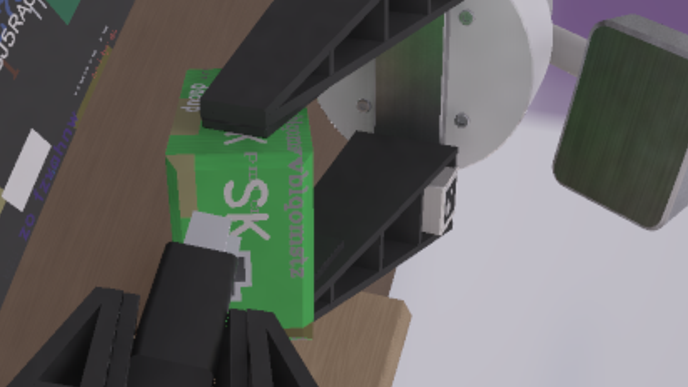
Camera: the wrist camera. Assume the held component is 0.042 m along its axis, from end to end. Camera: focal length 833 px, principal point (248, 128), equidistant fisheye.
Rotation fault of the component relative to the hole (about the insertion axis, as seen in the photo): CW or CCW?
CW

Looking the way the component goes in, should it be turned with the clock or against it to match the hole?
Against it

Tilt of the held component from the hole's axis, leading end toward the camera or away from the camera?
toward

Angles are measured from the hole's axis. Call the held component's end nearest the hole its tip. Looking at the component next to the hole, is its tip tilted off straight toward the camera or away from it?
Its tip is tilted off toward the camera.

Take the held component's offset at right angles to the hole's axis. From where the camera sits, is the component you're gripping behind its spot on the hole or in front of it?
In front

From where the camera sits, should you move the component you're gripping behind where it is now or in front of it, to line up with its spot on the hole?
Behind

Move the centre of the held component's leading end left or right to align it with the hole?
right

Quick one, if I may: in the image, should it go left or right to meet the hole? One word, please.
right

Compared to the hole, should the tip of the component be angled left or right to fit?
Left.

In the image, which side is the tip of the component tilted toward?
Right
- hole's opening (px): (214, 269)
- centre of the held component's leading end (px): (207, 242)
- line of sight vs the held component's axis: 33°
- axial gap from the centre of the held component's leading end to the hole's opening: 12.2 mm
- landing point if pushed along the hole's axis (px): (211, 209)
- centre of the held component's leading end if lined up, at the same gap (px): (211, 305)
